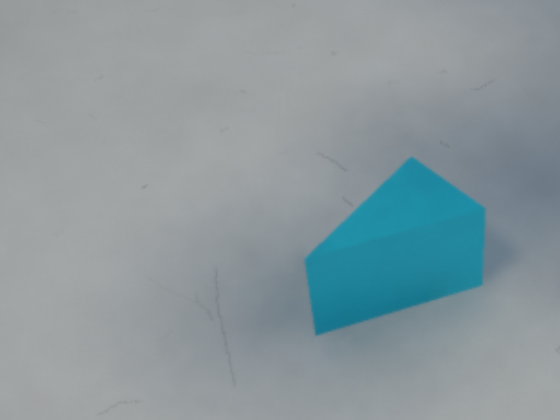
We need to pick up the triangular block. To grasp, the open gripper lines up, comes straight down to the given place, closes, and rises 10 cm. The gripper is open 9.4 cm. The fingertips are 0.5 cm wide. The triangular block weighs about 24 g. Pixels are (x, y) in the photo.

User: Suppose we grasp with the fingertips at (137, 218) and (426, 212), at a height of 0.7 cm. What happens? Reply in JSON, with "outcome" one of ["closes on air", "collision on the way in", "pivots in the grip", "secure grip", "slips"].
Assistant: {"outcome": "collision on the way in"}
